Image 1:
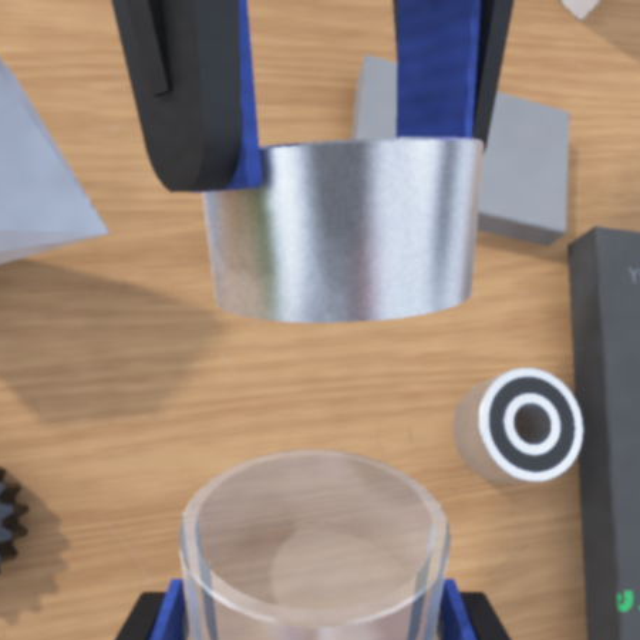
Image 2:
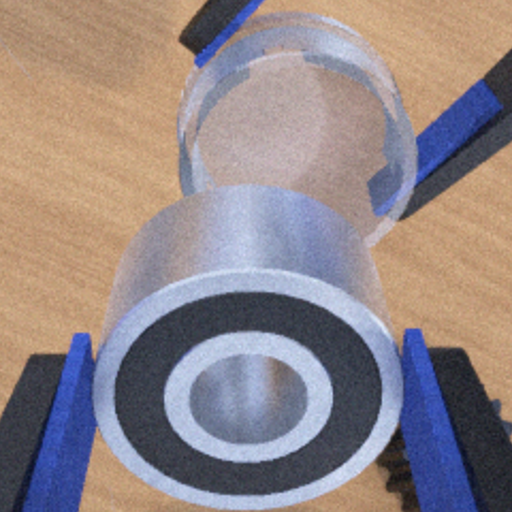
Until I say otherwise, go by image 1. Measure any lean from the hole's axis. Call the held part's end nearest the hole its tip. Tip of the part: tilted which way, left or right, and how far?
4° to the right

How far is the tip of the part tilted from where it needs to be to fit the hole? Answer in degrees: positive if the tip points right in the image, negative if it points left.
+4°

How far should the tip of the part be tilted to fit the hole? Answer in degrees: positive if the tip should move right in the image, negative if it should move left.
-4°

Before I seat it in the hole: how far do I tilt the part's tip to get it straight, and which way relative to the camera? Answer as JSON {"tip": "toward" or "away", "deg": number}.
{"tip": "away", "deg": 4}

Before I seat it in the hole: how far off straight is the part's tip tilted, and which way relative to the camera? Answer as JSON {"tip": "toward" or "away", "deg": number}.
{"tip": "toward", "deg": 4}

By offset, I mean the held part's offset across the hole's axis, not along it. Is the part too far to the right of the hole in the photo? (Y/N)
Y

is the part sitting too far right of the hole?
yes

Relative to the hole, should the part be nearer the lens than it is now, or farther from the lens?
Nearer
